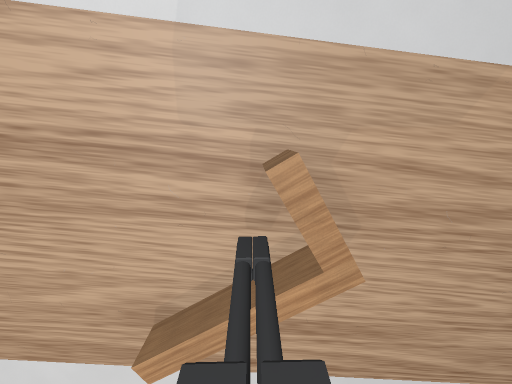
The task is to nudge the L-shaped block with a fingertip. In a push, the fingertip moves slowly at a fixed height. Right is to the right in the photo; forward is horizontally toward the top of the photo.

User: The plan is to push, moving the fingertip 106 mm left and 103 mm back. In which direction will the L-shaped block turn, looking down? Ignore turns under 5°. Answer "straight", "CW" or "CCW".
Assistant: straight
